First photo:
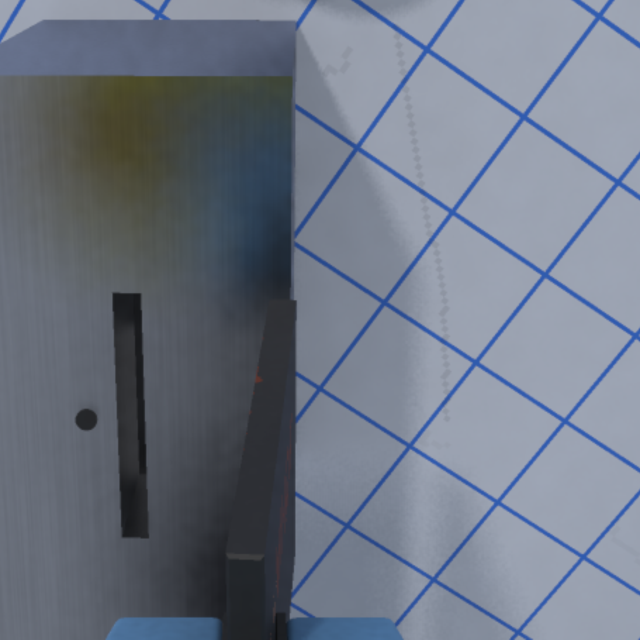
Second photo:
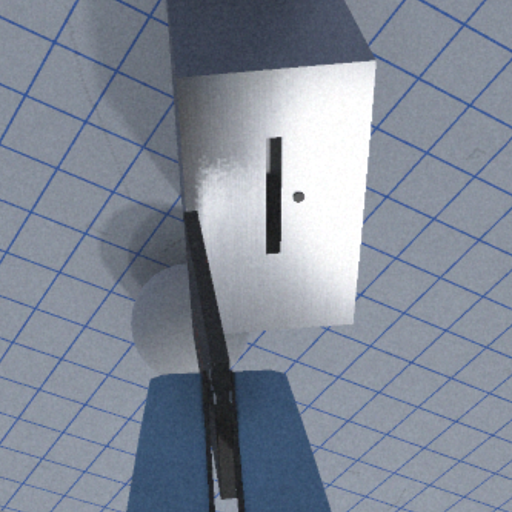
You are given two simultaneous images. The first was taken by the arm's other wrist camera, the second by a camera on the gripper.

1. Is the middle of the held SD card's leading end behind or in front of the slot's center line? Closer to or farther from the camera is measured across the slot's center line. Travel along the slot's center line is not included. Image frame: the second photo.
Behind
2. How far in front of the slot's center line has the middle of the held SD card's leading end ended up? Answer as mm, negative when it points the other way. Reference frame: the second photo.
-2.9
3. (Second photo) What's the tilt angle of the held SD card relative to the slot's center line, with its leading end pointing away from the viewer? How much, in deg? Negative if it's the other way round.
+6
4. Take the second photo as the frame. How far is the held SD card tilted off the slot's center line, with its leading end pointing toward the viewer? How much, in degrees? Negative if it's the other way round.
-6
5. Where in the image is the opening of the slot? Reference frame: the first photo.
[131, 419]
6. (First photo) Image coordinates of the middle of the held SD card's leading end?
[282, 432]
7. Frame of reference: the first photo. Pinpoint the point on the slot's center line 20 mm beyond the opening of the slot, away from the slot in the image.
[95, 531]
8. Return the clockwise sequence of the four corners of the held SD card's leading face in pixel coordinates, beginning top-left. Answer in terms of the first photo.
[269, 298], [296, 298], [295, 555], [270, 553]
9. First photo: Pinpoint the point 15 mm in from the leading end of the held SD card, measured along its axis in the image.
[269, 546]
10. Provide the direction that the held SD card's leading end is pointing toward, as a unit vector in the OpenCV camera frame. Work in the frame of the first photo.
[0.09, -0.40, 0.91]
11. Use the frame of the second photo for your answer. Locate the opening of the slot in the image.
[273, 198]
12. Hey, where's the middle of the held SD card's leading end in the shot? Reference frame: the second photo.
[194, 274]
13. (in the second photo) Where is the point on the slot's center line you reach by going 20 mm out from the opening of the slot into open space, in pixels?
[295, 284]
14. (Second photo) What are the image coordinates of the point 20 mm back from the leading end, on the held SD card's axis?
[211, 365]
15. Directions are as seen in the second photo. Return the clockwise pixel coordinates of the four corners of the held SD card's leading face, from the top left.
[183, 211], [197, 209], [205, 331], [192, 333]
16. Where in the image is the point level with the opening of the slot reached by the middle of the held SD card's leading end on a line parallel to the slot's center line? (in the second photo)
[189, 226]
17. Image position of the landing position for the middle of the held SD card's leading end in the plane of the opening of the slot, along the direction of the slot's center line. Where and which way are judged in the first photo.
[285, 376]
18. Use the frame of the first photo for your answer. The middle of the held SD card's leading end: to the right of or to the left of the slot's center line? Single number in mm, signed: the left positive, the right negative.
-13.0
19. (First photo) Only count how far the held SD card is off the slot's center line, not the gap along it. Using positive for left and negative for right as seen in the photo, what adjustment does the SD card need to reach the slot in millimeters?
+13.0 mm
